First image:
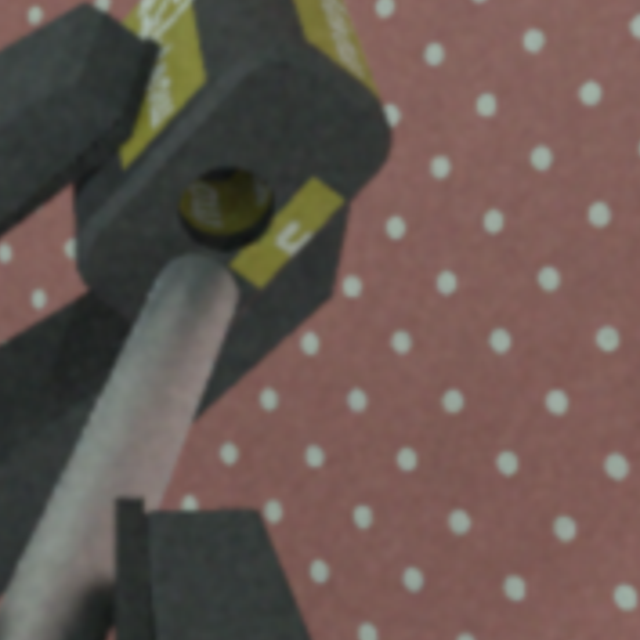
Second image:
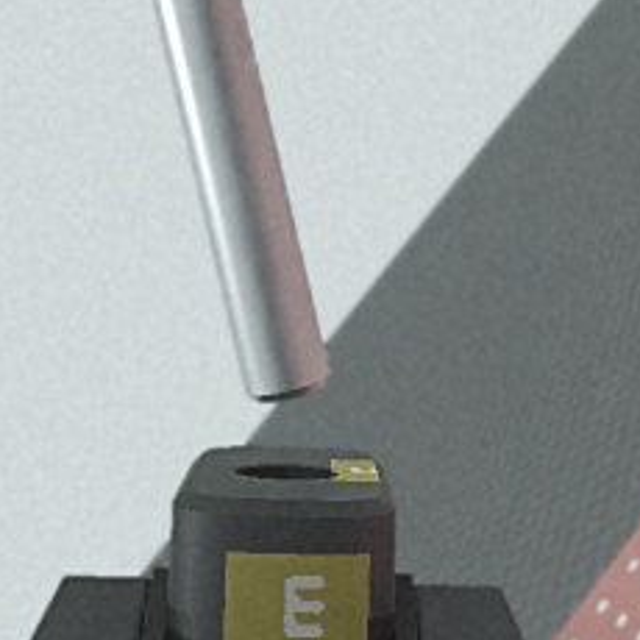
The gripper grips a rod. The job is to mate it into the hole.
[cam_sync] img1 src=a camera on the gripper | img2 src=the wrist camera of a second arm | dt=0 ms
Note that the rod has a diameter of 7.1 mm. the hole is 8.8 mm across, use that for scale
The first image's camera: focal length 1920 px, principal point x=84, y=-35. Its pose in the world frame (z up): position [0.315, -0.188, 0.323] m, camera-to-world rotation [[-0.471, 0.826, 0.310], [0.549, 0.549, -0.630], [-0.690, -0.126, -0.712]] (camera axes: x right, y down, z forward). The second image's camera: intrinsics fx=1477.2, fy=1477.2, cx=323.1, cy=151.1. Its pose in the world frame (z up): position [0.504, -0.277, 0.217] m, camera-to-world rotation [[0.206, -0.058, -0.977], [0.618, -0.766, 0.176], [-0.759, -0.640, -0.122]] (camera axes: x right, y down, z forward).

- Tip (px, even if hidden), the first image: x=198, y=288
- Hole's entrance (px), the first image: x=227, y=211
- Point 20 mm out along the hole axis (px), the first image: x=248, y=329
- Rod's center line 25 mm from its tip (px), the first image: x=140, y=423
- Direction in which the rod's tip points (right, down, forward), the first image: [0.23, -0.25, 0.94]
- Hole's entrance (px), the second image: x=286, y=471
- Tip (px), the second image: x=290, y=393
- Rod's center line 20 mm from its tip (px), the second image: x=233, y=151
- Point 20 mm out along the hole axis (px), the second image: x=294, y=231
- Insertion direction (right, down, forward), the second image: [-0.03, 1.00, -0.07]
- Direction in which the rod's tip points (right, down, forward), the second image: [0.23, 0.97, 0.02]
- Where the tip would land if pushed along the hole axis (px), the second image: x=287, y=480
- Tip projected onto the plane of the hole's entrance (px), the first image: x=193, y=249
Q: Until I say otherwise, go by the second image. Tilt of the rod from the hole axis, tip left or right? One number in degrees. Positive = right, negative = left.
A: 15
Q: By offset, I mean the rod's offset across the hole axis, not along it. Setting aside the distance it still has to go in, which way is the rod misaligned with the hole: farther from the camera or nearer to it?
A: Nearer
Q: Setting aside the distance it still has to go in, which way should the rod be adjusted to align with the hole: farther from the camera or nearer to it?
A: Farther
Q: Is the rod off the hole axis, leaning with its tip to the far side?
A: Yes
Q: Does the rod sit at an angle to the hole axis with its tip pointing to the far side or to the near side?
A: Far side
